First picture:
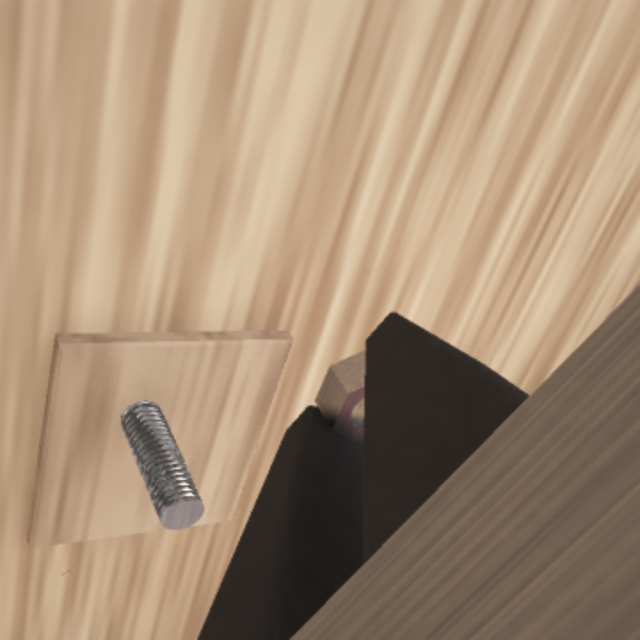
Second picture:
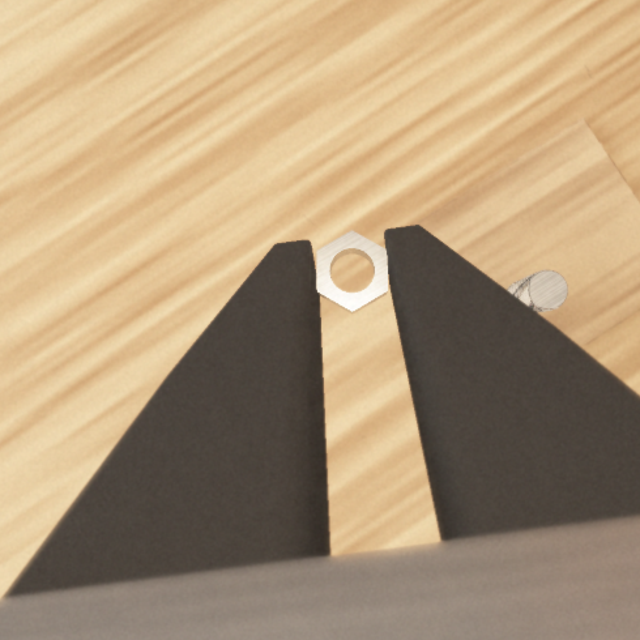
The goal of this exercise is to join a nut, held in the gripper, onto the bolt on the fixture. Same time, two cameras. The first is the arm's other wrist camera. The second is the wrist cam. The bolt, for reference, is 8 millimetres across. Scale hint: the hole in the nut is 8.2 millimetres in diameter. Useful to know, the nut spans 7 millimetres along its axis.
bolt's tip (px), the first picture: (183, 515)
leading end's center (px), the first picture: (354, 380)
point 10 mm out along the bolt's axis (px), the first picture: (202, 560)
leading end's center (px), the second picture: (352, 275)
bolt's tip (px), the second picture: (548, 289)
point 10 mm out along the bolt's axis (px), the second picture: (561, 285)
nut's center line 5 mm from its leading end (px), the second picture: (352, 271)
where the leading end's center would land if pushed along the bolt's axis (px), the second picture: (352, 276)
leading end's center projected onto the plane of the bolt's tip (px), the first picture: (350, 373)
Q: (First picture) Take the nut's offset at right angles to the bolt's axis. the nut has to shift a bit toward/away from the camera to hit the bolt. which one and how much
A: away, 13 mm
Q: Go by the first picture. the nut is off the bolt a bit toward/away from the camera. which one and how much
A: toward, 13 mm
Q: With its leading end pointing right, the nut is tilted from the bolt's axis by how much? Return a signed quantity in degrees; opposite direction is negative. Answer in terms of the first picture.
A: -0.5
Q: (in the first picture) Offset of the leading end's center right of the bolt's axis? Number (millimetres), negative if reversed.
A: +35
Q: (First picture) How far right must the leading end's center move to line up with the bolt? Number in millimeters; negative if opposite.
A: -35
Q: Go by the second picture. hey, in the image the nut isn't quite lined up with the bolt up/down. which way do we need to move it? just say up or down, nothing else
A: down
